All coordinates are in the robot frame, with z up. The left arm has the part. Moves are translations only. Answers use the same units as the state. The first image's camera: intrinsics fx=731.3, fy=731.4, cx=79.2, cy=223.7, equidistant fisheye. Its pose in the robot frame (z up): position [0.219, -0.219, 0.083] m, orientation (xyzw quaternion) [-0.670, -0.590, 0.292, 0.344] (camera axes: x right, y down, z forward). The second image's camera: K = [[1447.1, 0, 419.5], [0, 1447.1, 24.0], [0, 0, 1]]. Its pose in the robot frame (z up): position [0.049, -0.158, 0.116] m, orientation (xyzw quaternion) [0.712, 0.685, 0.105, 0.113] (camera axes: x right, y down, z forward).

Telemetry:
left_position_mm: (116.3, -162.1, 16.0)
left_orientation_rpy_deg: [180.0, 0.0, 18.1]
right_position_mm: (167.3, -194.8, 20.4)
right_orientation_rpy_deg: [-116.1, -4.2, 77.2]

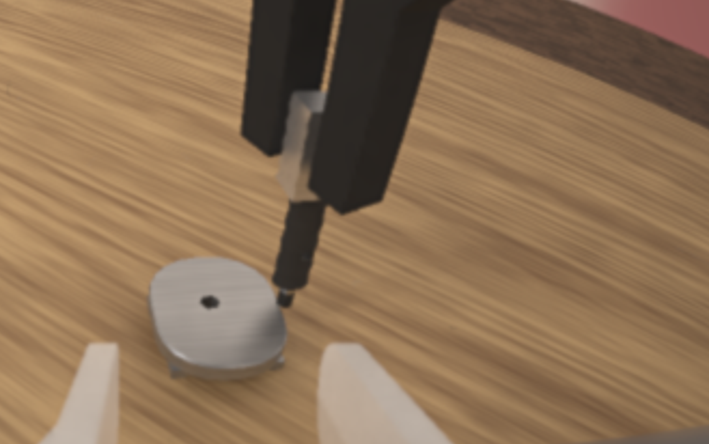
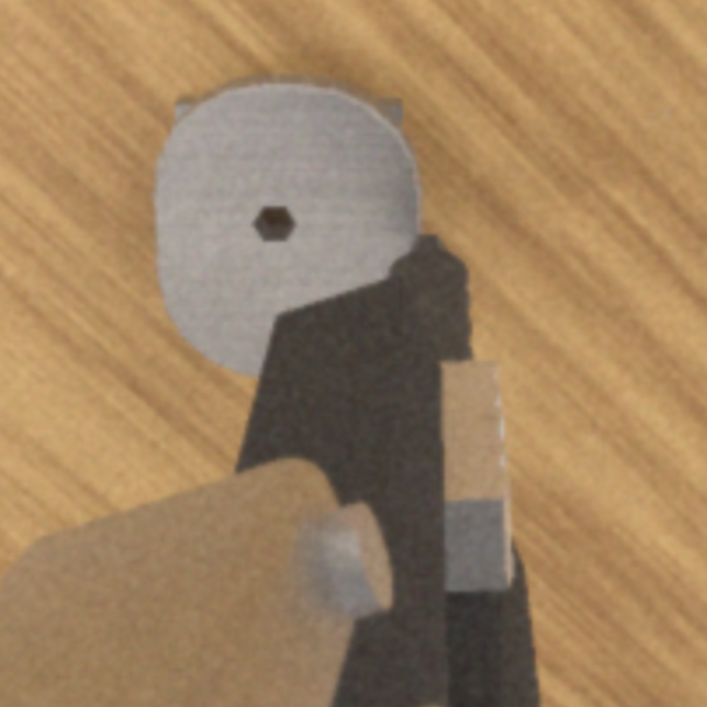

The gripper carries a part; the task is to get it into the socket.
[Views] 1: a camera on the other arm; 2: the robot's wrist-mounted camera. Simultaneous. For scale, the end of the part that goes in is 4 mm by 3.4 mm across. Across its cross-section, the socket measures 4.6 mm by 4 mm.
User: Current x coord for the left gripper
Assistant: 116.3 mm

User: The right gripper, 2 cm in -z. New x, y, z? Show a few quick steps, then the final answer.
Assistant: Now at (167.3, -194.8, 20.4)
Move by (0.0, 0.0, -20.0)
x: 167.3 + 0.0 = 167.3
y: -194.8 + 0.0 = -194.8
z: 20.4 - 20.0 = 0.4
Answer: (167.3, -194.8, 0.4)
